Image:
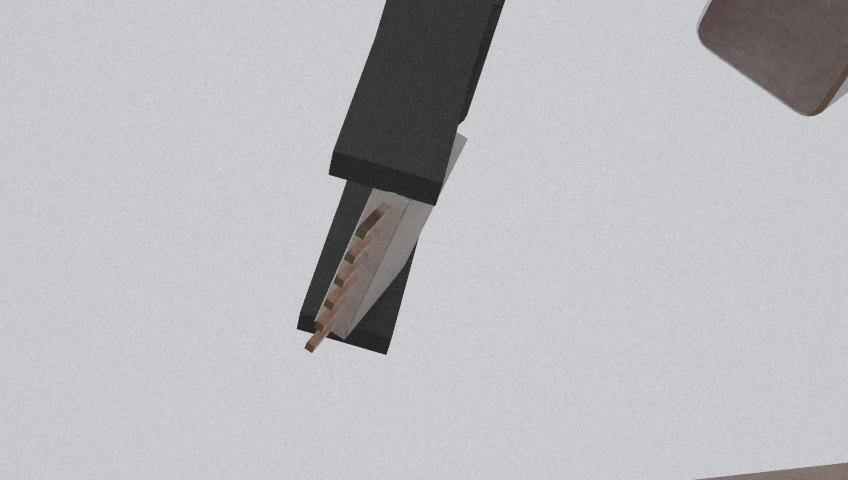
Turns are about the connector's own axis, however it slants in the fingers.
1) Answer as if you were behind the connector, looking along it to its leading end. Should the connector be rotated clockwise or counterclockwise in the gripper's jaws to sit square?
Clockwise
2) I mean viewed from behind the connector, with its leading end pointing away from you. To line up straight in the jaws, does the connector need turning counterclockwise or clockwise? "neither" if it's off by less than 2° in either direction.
Clockwise
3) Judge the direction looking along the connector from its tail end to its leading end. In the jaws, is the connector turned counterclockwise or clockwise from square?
Counterclockwise
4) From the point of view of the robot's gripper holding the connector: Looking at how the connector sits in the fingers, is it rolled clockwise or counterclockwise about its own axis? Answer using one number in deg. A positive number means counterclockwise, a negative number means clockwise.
4
